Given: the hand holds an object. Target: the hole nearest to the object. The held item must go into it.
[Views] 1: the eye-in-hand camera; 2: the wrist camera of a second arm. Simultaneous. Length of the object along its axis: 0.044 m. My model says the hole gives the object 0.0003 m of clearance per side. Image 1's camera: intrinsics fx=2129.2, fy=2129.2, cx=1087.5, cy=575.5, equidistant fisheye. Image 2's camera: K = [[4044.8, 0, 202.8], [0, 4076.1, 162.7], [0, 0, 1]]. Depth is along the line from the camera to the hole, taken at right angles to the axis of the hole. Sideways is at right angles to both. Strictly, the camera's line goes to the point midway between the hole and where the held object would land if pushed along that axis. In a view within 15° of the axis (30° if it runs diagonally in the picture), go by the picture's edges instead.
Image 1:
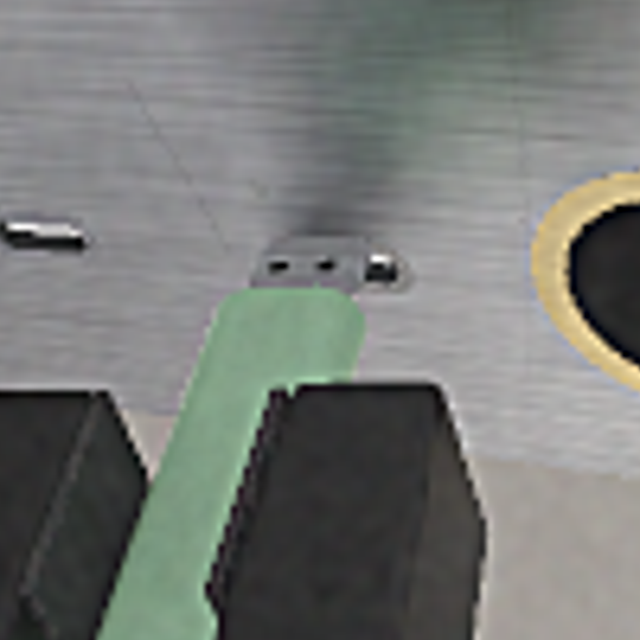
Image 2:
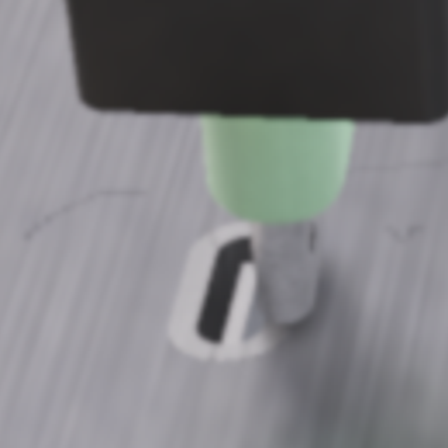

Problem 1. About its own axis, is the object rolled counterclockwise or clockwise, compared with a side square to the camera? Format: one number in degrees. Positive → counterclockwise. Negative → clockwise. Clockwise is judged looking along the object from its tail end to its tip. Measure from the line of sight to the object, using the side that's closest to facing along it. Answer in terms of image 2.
-10.1

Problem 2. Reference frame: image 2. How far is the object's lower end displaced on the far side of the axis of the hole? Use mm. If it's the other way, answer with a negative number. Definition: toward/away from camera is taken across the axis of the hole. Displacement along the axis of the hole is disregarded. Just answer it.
0.4

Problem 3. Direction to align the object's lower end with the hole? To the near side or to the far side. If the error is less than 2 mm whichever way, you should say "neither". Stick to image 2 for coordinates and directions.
neither

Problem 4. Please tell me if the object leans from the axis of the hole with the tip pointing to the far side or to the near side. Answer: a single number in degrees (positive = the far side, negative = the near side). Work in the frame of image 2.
10.1

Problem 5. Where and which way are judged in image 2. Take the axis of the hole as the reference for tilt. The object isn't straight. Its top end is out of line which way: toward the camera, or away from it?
toward
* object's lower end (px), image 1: [318, 247]
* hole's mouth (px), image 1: [343, 264]
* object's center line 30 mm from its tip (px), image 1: [204, 579]
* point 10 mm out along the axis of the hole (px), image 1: [289, 369]
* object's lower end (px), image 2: [293, 262]
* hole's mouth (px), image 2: [239, 289]
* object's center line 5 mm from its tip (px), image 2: [287, 179]
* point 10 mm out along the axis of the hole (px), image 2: [216, 97]
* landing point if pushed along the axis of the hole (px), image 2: [295, 278]
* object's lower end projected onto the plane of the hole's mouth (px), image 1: [322, 239]

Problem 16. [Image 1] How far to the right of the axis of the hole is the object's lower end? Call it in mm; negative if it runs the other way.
-2.2

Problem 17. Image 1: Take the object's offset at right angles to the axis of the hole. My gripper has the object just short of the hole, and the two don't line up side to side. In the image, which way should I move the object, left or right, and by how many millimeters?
Right, 2.2 mm
